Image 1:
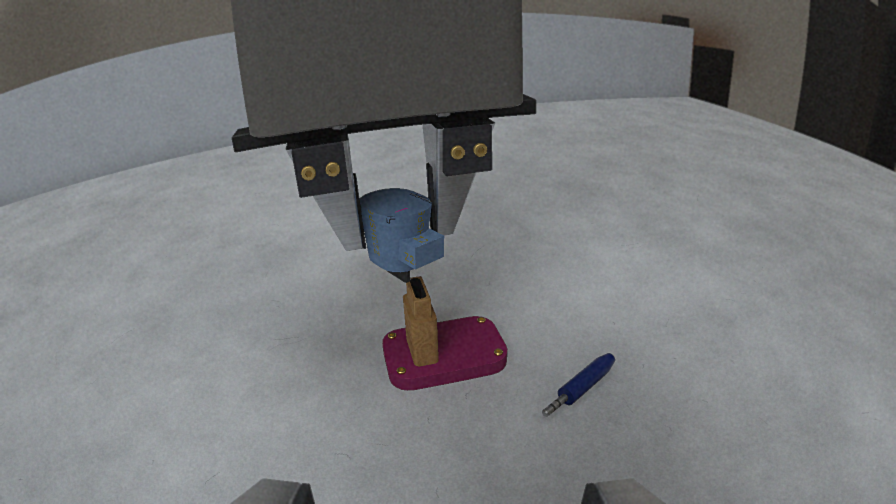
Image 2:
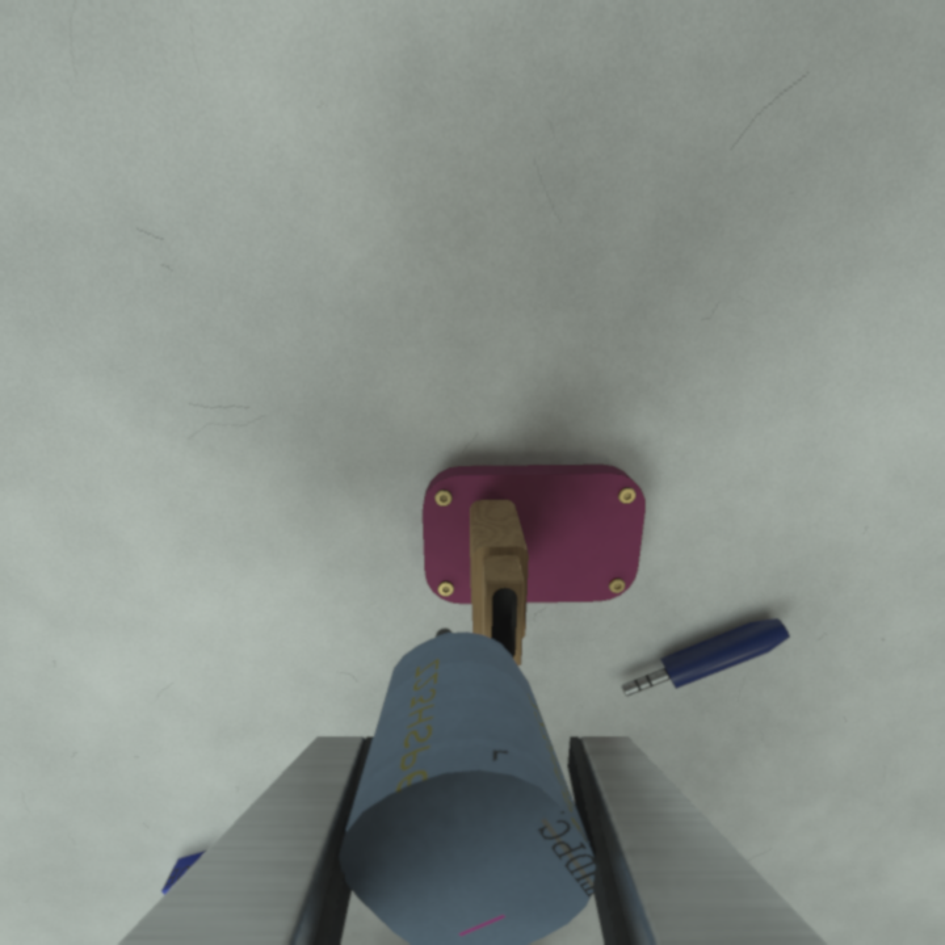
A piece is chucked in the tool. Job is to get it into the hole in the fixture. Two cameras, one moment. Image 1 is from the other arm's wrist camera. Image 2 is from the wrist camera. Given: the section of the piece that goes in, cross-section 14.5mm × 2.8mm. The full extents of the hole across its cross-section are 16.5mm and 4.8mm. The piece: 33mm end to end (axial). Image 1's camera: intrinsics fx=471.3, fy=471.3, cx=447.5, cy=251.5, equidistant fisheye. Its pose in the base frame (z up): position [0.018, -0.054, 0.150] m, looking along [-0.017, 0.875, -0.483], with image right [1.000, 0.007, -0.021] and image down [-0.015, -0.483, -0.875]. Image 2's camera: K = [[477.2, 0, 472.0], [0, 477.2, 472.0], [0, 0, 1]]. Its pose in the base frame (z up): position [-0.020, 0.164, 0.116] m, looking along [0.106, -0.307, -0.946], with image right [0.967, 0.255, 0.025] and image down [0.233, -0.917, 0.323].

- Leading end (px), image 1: [397, 275]
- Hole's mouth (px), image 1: [417, 288]
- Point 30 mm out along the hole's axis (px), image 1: [413, 223]
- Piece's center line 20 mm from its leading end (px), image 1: [395, 231]
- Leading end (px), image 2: [461, 657]
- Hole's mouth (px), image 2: [504, 626]
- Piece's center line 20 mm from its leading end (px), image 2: [466, 763]
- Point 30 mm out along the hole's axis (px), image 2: [524, 775]
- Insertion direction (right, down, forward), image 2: [-0.03, -0.32, 0.95]
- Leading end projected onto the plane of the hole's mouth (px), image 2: [460, 628]
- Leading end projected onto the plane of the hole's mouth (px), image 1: [399, 291]

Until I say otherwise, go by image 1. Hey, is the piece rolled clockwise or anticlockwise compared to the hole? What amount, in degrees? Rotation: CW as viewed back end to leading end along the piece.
29° anticlockwise

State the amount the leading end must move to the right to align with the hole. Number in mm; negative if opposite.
7.9

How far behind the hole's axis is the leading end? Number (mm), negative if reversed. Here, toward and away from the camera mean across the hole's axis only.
-1.5

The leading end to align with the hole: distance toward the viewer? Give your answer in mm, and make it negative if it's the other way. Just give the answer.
-1.5

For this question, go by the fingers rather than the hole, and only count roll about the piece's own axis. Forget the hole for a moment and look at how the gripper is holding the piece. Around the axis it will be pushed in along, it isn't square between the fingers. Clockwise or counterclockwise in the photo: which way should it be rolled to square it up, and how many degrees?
clockwise, 29 degrees

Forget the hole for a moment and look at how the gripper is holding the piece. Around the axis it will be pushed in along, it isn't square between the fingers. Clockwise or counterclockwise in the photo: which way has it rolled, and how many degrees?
counterclockwise, 29 degrees

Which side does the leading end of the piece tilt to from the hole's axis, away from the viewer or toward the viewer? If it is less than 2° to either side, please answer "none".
none

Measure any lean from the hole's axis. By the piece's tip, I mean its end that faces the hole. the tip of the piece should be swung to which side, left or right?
right

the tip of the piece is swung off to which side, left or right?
left

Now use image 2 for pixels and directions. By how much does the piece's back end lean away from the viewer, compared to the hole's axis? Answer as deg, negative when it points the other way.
0

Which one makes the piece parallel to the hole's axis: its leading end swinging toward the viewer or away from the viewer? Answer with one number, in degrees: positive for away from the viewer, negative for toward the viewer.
0

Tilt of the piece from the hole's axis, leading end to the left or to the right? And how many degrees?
2° left

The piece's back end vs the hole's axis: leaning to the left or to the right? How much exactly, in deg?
2° right
